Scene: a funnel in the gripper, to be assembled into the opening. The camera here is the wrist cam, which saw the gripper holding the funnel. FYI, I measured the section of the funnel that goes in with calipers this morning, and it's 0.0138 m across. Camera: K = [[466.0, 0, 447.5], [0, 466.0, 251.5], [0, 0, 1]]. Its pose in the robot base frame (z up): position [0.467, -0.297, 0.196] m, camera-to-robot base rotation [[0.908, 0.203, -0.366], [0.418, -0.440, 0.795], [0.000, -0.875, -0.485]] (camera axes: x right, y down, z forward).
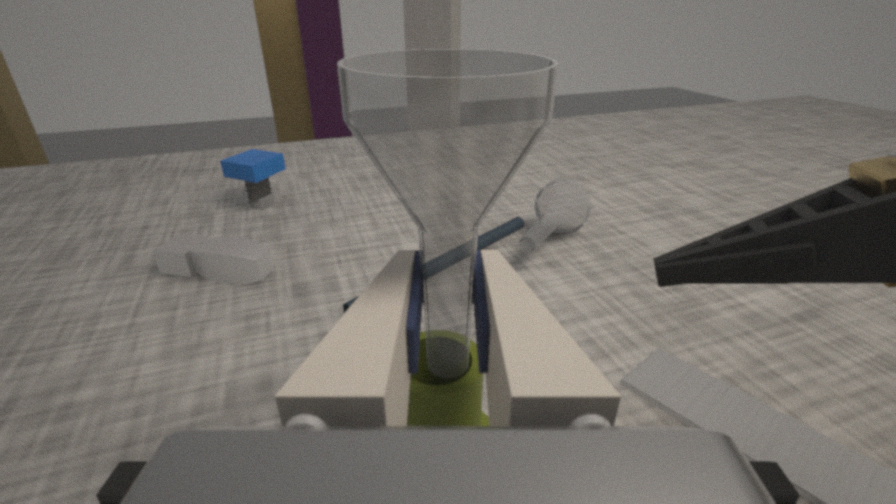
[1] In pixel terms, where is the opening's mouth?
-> (437, 359)

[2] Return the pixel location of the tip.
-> (448, 363)

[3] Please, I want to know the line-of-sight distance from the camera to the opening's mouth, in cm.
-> 13.1 cm

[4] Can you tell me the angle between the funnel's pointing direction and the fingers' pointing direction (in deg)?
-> 90

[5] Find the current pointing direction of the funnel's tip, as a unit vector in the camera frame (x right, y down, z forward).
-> [0.00, 0.87, 0.49]

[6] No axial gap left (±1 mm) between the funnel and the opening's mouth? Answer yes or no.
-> Yes

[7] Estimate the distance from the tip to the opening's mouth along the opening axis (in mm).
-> 0

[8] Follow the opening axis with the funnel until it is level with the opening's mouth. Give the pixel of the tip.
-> (448, 363)

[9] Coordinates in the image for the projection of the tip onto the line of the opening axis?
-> (437, 358)

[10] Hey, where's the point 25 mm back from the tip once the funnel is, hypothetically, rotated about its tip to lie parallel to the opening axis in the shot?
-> (448, 285)

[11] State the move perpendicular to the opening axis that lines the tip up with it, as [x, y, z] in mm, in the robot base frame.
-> [-3.5, 0.3, 0.0]

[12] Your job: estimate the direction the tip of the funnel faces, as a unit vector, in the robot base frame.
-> [0.00, 0.00, -1.00]

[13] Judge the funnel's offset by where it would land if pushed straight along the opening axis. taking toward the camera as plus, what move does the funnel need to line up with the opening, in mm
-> -2 mm

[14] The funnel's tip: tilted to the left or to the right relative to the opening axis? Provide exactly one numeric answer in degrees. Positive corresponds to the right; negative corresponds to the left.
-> 0

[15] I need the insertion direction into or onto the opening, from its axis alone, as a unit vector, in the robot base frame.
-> [0.00, 0.00, -1.00]
